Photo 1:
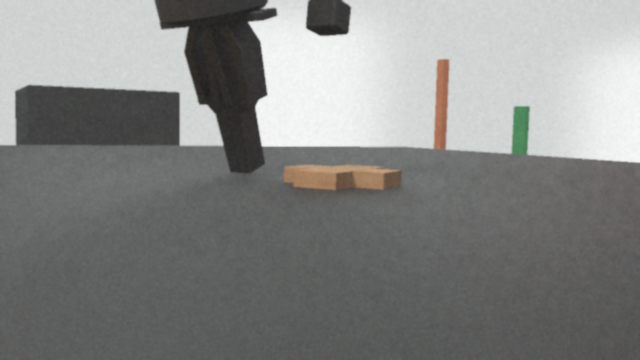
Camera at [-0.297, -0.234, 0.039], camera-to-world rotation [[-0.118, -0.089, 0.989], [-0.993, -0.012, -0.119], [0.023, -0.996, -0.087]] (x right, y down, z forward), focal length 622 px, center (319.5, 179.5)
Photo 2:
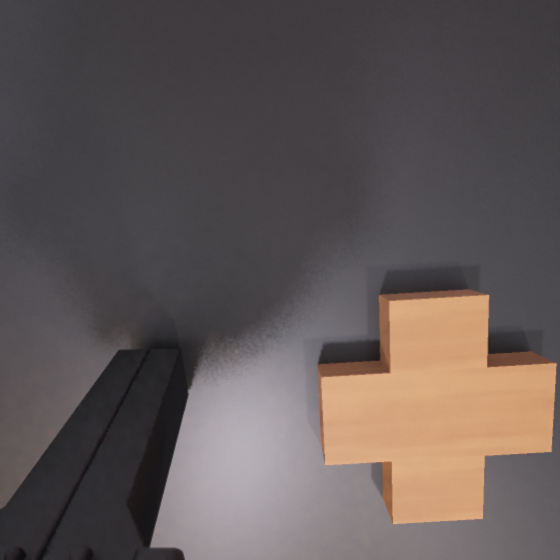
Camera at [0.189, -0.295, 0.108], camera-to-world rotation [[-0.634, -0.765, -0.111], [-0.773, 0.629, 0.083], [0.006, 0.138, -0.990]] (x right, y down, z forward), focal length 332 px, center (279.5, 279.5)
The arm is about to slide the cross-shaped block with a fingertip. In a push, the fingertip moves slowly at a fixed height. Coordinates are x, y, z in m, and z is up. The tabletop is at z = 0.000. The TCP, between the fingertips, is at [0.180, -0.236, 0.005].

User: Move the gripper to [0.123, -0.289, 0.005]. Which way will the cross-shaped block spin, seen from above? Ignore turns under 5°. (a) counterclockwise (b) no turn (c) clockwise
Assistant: b

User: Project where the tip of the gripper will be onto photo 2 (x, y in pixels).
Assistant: [389, 401]

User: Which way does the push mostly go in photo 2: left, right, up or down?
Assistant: right

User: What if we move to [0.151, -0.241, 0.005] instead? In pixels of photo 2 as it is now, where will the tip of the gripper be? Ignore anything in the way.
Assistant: [224, 428]

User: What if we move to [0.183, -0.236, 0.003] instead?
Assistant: [152, 363]

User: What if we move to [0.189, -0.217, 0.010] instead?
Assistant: [84, 396]
